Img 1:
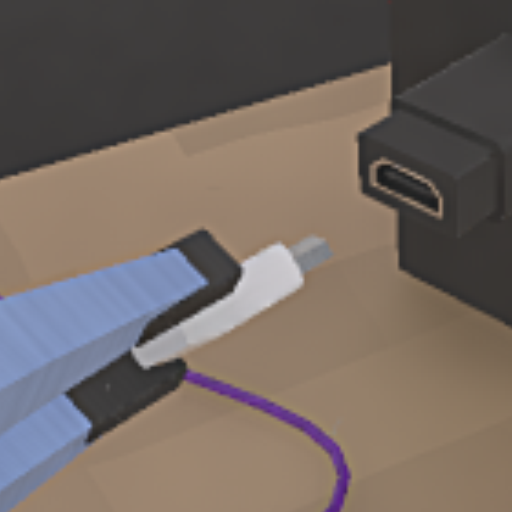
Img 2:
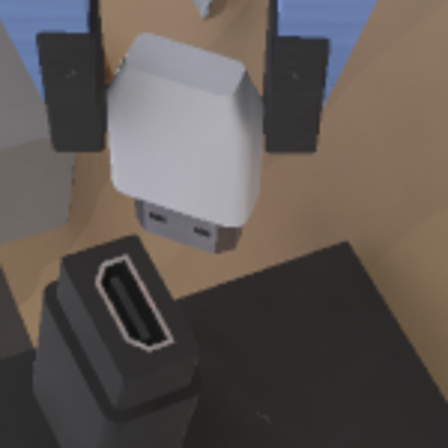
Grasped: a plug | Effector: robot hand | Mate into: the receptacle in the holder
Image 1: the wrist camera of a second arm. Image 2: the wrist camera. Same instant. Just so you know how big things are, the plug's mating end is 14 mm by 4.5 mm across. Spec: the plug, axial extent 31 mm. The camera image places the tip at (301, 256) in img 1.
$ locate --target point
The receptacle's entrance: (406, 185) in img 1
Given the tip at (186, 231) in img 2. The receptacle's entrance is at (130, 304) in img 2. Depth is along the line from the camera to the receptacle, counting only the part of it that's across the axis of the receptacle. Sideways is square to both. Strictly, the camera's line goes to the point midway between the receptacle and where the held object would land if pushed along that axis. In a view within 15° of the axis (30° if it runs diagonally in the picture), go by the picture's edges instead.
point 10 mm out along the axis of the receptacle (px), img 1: (365, 212)
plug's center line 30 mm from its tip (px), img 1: (164, 336)
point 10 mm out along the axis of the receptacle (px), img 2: (139, 268)
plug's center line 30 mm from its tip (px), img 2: (185, 73)
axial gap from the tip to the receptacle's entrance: 0.0216 m
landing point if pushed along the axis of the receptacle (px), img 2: (163, 314)
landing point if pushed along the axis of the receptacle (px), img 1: (393, 197)

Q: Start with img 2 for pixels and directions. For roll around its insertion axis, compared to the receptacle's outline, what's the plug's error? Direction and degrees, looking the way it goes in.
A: Counterclockwise 42°

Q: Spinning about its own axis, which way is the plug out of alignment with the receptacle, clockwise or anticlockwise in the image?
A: It's out anticlockwise.

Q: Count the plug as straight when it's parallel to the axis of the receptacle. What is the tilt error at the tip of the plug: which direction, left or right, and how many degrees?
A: Right, 9°

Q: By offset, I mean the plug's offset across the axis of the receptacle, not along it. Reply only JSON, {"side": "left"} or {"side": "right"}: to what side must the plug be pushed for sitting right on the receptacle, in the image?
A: {"side": "left"}
